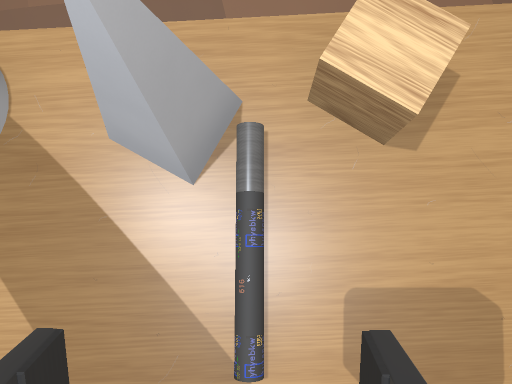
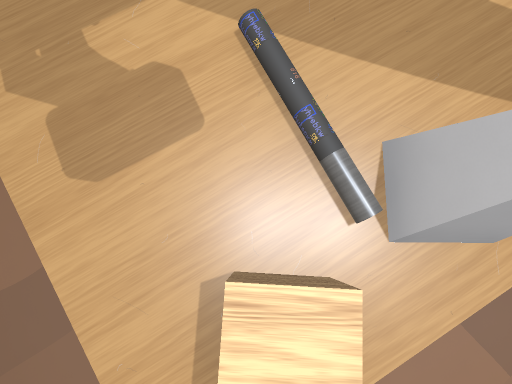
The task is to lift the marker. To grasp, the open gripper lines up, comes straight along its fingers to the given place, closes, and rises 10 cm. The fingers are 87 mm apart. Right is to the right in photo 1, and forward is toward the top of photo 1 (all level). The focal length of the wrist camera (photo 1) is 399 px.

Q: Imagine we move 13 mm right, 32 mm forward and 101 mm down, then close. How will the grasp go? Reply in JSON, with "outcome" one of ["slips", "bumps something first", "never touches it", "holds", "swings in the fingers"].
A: {"outcome": "holds"}

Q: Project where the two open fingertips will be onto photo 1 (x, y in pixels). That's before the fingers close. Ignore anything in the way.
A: (181, 254) and (337, 255)
